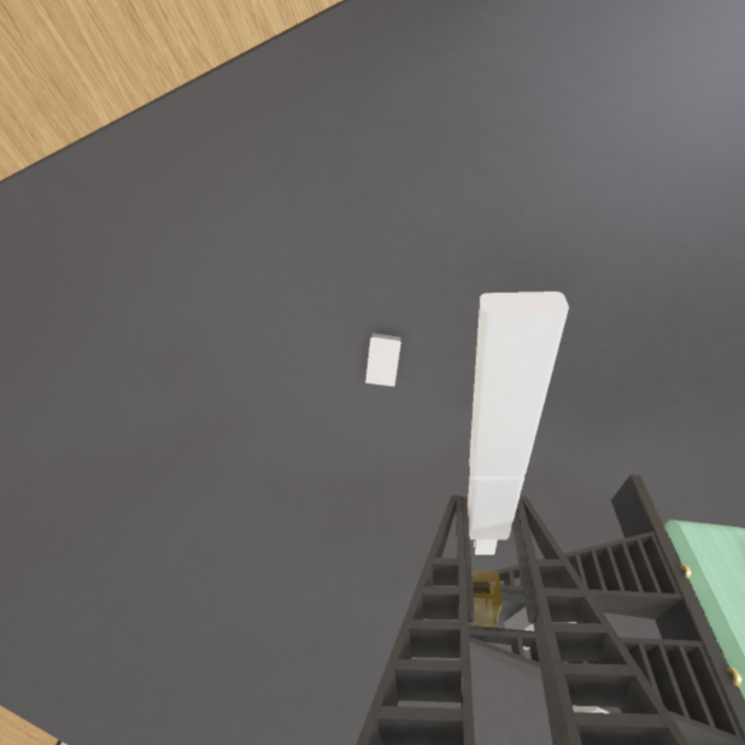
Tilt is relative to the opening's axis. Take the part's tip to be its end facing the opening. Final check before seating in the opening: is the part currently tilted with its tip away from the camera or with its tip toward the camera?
It is tilted with its tip 7° away from the camera.

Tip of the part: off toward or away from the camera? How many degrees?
Away, 7°

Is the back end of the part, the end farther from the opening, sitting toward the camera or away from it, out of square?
Toward the camera

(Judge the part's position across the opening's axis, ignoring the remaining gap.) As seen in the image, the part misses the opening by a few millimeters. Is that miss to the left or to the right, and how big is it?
To the left, 0.9 mm

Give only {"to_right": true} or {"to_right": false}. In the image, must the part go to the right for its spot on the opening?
{"to_right": true}

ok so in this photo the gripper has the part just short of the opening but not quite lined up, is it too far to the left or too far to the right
too far to the left

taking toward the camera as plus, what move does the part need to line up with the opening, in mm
+0.8 mm
